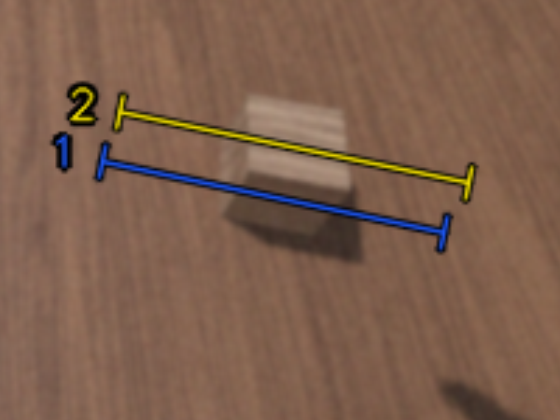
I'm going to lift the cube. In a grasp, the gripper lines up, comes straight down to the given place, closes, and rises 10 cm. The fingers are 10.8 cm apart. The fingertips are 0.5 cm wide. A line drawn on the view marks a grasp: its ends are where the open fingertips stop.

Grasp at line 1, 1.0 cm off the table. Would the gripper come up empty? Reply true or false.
false
